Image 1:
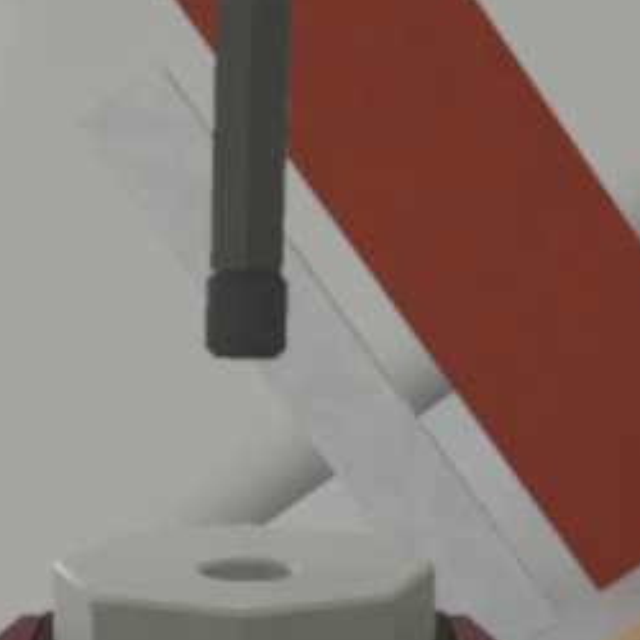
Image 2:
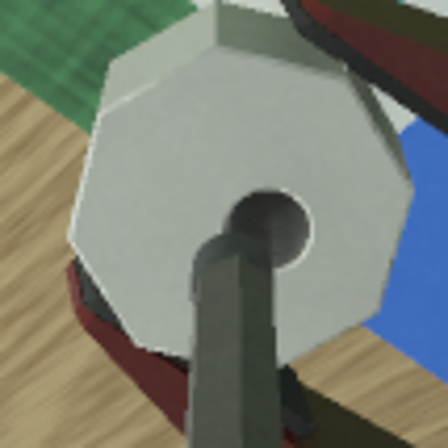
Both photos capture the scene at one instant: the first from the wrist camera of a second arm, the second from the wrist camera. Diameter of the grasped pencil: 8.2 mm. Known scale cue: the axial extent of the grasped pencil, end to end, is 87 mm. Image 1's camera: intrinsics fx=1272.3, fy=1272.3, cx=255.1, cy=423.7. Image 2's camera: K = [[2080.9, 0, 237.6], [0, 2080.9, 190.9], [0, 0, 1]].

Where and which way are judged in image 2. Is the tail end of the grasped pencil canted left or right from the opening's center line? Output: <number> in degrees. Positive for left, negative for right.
0
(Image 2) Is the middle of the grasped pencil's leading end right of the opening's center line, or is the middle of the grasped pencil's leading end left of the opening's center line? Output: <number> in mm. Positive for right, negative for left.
-3.9
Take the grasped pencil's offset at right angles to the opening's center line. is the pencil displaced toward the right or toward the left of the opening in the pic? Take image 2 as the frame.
toward the left
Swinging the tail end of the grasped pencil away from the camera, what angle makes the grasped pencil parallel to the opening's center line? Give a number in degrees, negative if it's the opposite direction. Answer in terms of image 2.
2
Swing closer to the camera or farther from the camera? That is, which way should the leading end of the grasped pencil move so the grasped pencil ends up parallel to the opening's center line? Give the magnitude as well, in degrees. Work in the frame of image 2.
Closer, 2 degrees
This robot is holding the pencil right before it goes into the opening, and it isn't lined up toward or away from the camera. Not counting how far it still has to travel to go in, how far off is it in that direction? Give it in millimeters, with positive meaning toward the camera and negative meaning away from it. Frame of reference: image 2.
+2.7 mm
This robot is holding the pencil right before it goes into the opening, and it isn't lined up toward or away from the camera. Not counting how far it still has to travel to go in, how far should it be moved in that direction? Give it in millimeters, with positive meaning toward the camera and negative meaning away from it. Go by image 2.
-2.7 mm
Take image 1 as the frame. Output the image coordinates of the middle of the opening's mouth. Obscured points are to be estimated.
[248, 568]
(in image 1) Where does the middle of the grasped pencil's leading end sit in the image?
[245, 358]
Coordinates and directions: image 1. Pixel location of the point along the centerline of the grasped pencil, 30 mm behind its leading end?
[252, 51]
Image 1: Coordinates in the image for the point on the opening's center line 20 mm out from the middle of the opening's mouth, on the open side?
[248, 366]
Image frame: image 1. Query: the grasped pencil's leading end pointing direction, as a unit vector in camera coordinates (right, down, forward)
[-0.02, 0.99, 0.10]
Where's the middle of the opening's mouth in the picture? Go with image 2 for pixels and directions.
[268, 231]
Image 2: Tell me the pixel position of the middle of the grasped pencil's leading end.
[232, 268]
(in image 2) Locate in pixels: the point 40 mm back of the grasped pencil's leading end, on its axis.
[232, 410]
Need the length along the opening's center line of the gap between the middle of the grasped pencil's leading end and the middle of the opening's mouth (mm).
20.5 mm
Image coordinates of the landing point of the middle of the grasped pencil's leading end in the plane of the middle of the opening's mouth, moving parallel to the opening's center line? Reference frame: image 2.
[232, 208]
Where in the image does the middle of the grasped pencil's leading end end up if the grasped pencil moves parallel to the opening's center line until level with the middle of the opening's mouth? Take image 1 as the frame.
[245, 558]
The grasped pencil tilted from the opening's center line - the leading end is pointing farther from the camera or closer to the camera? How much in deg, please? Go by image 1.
Closer, 1 degree
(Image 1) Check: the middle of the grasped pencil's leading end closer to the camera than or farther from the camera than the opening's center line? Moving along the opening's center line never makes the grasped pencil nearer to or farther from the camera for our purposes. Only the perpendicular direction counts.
Farther
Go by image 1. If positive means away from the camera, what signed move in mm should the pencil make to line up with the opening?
-4.7 mm
